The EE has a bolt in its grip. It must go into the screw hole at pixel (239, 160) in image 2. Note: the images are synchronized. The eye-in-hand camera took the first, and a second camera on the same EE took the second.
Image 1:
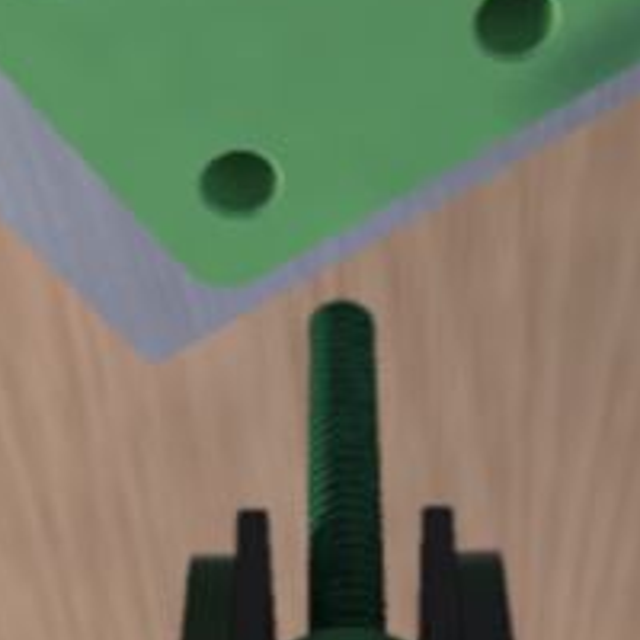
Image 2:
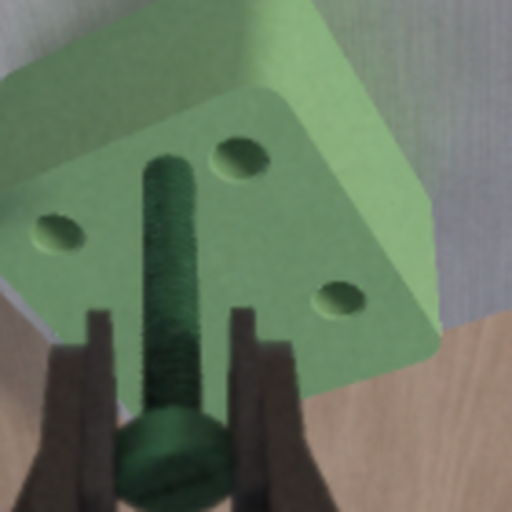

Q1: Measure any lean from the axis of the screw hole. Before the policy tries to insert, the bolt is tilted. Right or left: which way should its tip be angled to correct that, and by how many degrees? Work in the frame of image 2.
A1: Right, 6 degrees
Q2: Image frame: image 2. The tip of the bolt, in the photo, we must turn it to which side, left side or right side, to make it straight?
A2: right
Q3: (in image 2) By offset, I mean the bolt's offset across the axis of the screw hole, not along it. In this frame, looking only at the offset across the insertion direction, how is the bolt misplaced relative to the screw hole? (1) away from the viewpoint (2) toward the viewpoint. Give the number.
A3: 2
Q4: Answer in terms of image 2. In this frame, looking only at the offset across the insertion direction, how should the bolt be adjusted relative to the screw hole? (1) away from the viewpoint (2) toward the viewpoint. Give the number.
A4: 1
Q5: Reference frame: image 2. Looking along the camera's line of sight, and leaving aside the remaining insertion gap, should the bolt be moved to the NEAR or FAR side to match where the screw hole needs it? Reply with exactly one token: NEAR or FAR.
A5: FAR
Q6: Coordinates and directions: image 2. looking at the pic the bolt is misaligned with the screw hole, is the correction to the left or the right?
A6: to the right
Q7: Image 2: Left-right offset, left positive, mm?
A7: 8.1 mm
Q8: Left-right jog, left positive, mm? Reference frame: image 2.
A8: -8.1 mm
